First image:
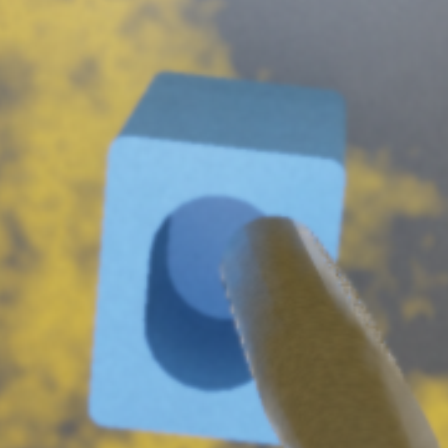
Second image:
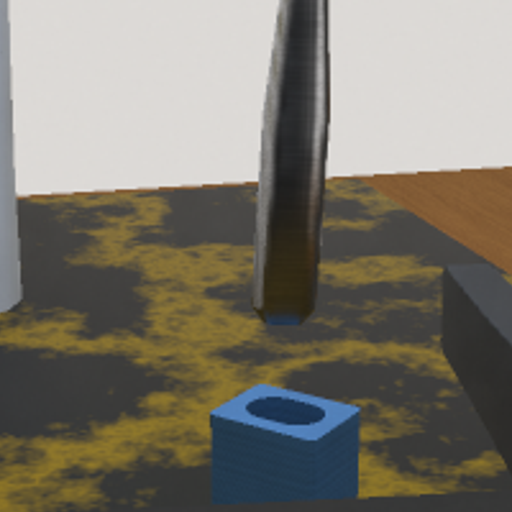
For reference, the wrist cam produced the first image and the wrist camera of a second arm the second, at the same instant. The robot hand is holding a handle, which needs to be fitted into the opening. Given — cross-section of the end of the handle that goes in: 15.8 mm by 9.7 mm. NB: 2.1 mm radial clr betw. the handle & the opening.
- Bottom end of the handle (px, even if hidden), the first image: (289, 286)
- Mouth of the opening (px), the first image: (215, 294)
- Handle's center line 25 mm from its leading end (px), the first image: (317, 348)
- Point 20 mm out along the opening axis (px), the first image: (204, 338)
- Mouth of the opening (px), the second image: (285, 410)
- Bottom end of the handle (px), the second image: (282, 322)
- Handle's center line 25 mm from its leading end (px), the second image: (289, 220)
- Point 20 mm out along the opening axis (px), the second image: (286, 332)
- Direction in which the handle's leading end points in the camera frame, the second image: [-0.05, 0.97, 0.23]
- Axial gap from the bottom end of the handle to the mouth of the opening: 19 mm
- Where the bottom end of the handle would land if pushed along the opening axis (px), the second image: (281, 396)
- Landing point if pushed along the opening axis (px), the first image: (294, 247)
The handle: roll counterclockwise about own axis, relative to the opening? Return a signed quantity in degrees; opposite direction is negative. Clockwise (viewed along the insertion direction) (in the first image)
+41
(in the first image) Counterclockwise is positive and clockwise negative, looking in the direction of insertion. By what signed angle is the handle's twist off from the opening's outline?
+41°
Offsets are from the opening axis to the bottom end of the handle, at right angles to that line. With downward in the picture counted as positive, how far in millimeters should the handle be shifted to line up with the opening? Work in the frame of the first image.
+5 mm
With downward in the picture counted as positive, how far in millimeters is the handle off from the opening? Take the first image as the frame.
-5 mm
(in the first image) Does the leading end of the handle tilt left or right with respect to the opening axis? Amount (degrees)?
7° left
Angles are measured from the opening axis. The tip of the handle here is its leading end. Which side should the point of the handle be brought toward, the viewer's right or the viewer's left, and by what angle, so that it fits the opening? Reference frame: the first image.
The viewer's right, 7°
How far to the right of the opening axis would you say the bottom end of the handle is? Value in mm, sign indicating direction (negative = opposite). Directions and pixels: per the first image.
+8
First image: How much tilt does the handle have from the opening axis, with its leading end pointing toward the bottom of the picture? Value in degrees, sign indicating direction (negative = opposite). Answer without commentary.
-1
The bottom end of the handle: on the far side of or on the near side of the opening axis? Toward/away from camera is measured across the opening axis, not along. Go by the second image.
Far side
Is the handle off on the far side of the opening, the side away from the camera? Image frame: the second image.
Yes
